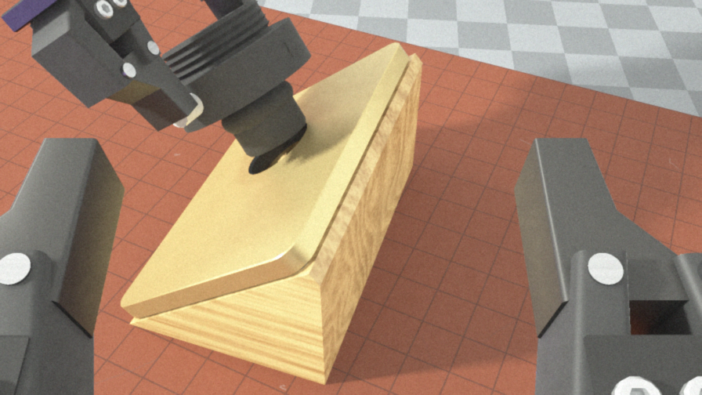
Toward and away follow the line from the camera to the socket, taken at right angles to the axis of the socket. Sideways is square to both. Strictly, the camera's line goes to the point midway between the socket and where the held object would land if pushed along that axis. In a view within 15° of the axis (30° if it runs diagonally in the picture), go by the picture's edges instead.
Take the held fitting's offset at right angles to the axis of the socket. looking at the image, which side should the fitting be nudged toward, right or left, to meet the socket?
left
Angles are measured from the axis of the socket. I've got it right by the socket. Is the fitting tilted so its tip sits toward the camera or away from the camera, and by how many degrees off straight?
Tip toward the camera, 4°
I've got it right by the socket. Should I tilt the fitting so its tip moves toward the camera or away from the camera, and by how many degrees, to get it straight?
Tip away from the camera, 4°
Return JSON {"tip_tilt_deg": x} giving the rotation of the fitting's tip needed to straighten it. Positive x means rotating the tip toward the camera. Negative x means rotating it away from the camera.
{"tip_tilt_deg": -4}
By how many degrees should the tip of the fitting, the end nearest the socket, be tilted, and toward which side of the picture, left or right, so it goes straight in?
9° to the right
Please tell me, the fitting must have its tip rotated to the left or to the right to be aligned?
To the right.
